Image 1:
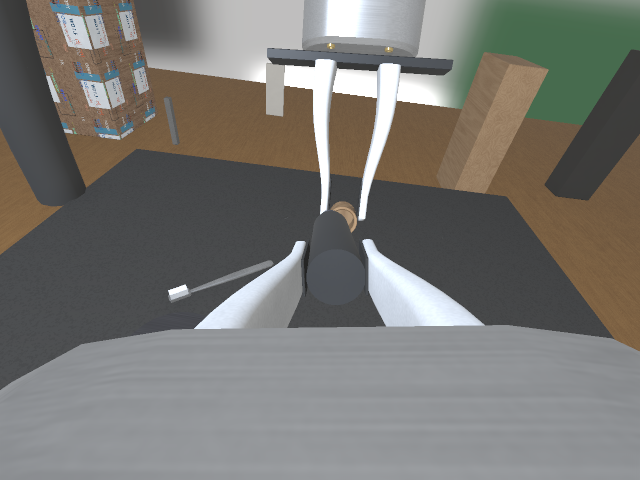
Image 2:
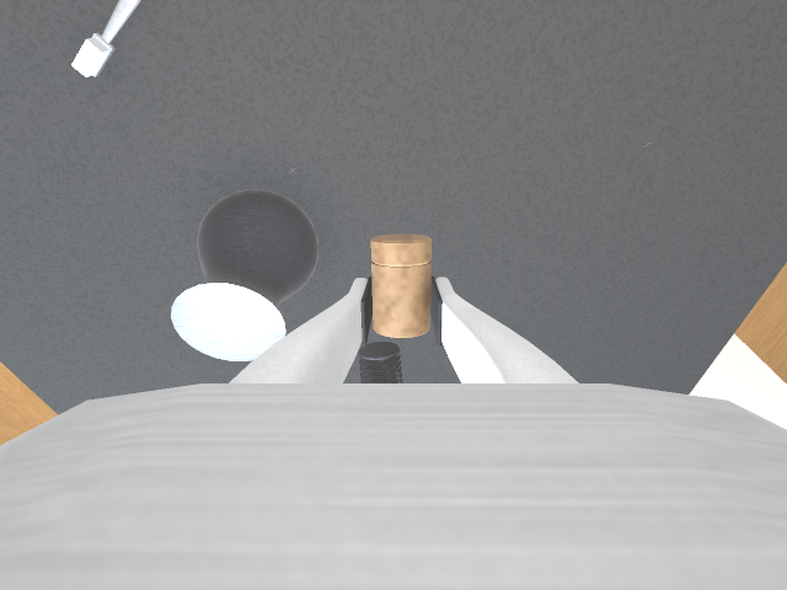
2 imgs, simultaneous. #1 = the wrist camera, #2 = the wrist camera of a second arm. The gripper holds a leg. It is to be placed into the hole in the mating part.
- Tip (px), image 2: (378, 348)
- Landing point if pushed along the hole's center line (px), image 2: (378, 329)

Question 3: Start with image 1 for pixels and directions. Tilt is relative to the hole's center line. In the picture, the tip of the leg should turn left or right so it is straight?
right
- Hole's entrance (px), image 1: (342, 221)
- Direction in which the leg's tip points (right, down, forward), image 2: [-0.07, -0.96, -0.25]
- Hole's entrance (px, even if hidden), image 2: (401, 327)
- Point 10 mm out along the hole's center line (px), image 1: (342, 224)
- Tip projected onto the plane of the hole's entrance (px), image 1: (330, 218)
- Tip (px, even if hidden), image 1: (330, 220)
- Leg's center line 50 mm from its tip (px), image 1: (331, 238)

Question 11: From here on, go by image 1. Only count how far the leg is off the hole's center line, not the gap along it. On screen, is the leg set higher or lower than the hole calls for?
higher

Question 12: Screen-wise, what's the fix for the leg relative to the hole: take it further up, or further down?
Take it further down on the screen.
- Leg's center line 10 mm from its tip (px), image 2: (381, 373)

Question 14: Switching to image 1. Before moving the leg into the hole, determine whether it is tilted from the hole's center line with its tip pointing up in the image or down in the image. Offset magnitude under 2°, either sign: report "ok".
ok
